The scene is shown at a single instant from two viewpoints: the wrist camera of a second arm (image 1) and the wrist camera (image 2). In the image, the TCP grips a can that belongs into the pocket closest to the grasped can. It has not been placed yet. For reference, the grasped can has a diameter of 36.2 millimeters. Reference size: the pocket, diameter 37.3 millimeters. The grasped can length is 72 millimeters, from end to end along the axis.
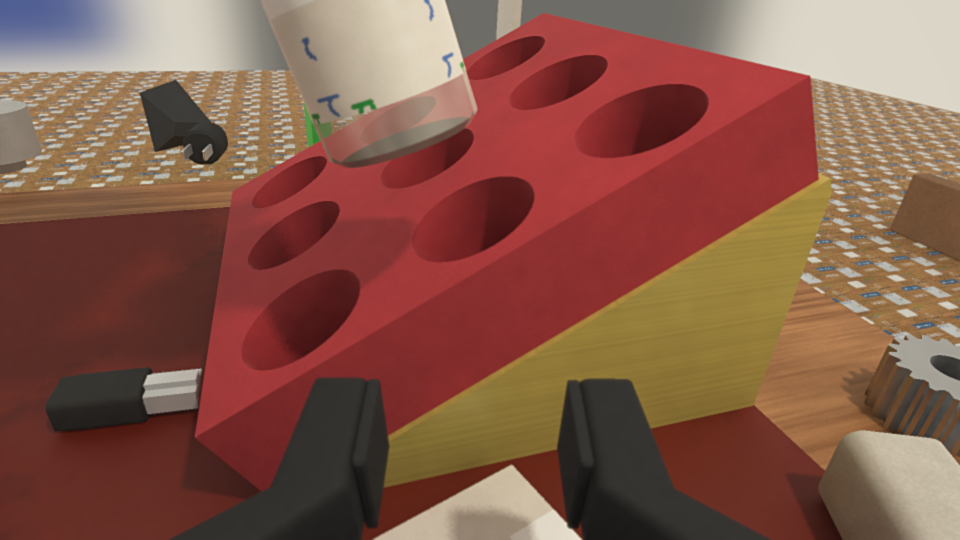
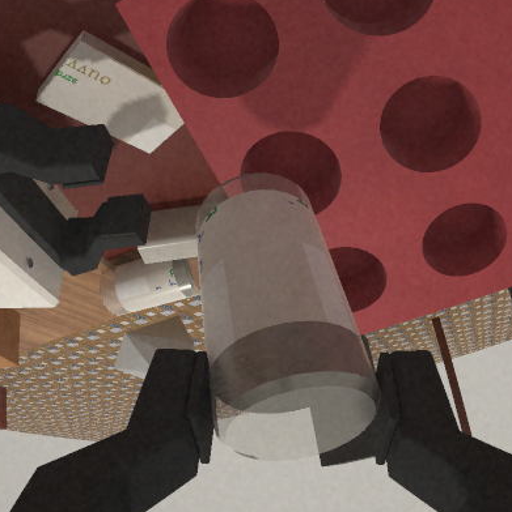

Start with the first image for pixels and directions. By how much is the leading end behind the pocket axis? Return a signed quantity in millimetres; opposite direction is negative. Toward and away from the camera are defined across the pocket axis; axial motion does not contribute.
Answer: -9.2
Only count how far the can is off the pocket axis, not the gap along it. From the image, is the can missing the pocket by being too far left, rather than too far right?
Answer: Yes
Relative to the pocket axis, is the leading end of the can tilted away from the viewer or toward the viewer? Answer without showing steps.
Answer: toward
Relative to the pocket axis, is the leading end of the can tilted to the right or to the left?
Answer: left
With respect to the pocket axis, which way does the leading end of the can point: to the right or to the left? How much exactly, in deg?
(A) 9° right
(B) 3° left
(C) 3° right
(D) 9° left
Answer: D
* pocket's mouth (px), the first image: [471, 216]
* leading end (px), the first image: [406, 141]
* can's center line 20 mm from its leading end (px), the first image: [374, 53]
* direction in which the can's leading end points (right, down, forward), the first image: [0.30, 0.86, 0.41]
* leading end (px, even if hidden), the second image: [254, 219]
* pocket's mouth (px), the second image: [290, 177]
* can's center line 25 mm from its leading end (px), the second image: [266, 274]
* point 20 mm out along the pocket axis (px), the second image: [288, 205]
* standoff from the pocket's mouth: 31.0 mm
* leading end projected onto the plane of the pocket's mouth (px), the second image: [261, 173]
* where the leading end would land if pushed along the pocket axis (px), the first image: [462, 240]
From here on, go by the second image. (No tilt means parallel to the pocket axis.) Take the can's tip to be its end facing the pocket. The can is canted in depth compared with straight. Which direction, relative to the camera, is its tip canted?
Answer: Toward the camera
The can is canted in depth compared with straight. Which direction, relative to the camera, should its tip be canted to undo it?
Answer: Away from the camera
